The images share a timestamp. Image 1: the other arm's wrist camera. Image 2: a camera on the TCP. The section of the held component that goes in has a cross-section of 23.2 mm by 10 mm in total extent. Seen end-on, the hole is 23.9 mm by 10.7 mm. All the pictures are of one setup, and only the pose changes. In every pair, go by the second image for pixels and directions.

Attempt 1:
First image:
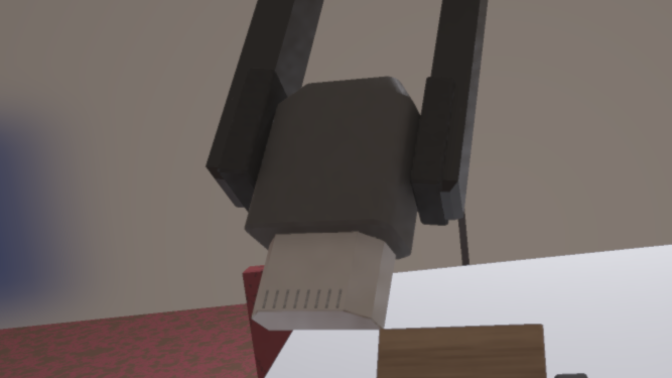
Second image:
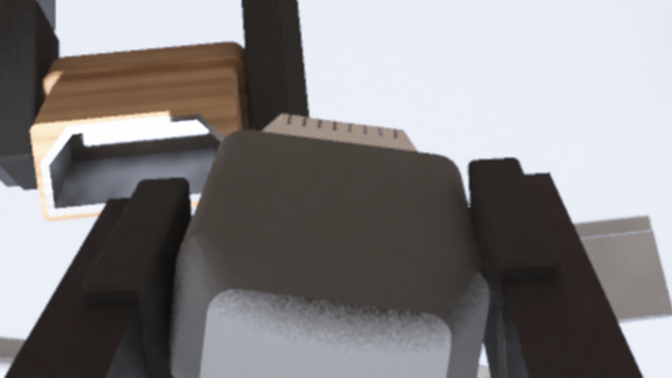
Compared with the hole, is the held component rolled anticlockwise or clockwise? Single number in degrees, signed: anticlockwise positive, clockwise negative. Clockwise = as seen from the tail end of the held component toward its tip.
-11
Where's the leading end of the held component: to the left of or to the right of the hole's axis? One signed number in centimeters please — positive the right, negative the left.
+2.66
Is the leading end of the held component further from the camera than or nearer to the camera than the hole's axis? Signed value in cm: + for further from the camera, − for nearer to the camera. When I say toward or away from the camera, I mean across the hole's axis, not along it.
-0.27
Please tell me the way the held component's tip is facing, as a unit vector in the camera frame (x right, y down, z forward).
[0.01, -0.15, 0.99]

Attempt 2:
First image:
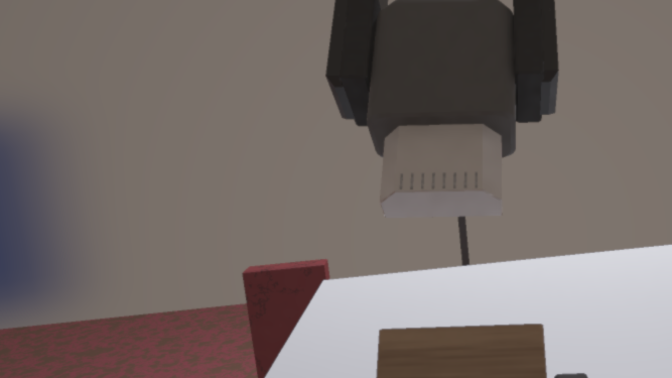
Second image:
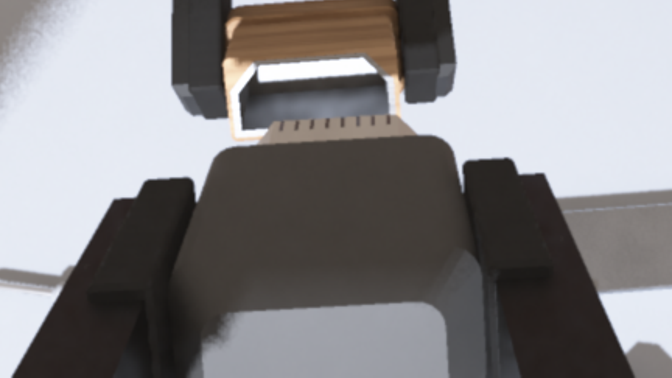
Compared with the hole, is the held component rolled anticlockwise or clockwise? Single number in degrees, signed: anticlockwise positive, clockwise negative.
0
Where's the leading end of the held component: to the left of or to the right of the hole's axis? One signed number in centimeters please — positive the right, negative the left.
+0.38
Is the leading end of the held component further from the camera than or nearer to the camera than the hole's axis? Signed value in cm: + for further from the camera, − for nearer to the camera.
-0.25
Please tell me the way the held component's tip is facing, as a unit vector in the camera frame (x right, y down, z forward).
[0.01, -0.18, 0.98]

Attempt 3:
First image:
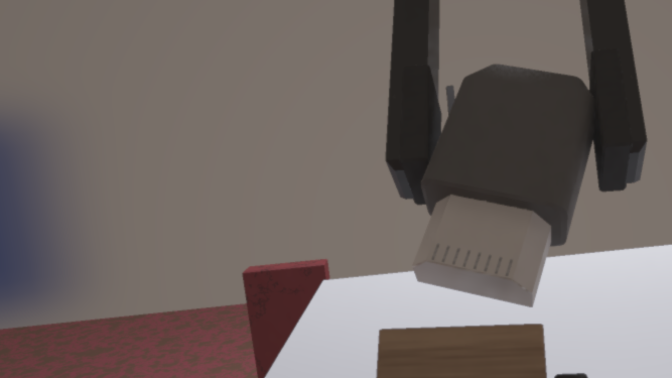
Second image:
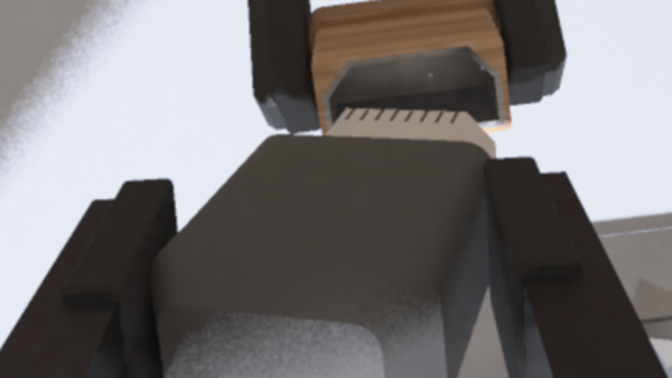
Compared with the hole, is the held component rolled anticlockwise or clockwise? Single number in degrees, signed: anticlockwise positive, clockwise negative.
-3
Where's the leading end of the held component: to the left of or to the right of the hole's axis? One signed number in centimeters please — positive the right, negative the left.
-0.13
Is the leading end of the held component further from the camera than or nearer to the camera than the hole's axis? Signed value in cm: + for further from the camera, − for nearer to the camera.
+0.23
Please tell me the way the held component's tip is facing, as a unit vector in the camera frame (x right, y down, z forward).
[0.30, -0.22, 0.93]
